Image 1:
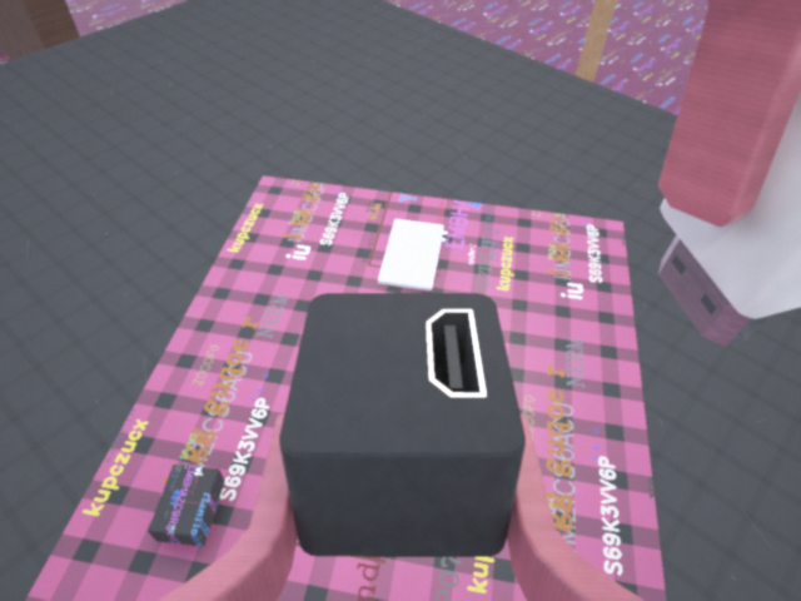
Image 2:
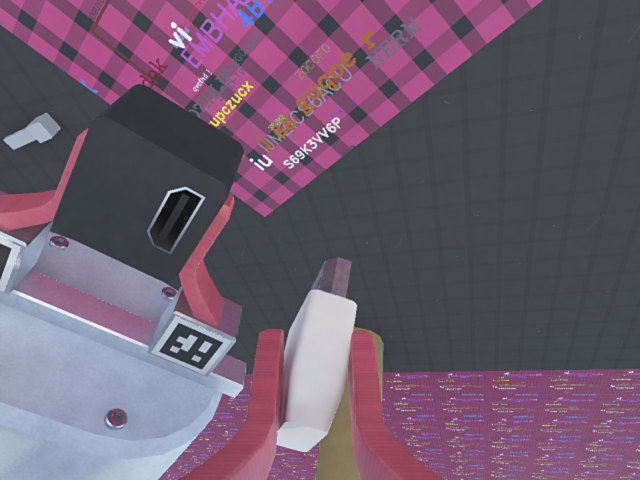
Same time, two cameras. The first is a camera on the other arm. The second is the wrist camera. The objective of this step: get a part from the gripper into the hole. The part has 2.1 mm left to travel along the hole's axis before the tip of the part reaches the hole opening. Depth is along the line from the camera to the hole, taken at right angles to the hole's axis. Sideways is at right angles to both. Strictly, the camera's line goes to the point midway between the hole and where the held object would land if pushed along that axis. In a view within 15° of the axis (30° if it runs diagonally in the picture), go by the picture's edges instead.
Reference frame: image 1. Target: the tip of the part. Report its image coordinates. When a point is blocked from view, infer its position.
[694, 301]

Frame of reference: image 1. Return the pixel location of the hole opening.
[453, 349]

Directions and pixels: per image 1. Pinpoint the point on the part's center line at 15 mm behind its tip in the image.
[756, 215]

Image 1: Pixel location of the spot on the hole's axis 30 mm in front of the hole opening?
[472, 87]

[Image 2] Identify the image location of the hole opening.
[172, 219]

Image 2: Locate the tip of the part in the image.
[329, 276]

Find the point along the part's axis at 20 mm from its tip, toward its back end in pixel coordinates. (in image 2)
[310, 372]

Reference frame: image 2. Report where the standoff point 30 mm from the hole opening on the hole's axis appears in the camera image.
[108, 341]

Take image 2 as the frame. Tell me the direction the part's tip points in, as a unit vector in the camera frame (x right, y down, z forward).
[0.18, -0.76, 0.62]

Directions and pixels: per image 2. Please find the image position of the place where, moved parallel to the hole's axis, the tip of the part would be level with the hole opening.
[329, 269]

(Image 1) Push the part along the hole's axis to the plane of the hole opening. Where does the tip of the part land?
[689, 314]

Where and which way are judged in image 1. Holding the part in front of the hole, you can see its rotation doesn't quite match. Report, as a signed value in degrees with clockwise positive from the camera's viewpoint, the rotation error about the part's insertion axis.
-17 degrees

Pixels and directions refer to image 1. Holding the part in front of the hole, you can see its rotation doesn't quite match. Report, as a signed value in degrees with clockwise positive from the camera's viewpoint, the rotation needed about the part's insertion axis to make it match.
+17 degrees

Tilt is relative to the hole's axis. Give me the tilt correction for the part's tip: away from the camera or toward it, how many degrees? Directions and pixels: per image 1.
Toward the camera, 16°

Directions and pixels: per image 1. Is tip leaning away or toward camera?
away

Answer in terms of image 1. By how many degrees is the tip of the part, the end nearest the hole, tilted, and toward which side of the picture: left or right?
7° to the left

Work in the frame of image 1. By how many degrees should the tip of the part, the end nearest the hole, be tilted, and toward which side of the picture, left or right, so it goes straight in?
7° to the right

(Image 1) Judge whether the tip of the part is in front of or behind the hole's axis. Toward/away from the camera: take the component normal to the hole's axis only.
Behind

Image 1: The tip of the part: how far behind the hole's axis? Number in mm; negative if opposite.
18

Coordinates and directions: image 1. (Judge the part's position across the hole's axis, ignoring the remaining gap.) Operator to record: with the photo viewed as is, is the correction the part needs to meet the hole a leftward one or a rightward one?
Leftward

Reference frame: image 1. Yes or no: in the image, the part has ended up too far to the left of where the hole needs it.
No

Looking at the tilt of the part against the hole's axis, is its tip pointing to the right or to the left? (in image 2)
Right

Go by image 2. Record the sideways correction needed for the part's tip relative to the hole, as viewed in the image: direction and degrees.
Left, 5°
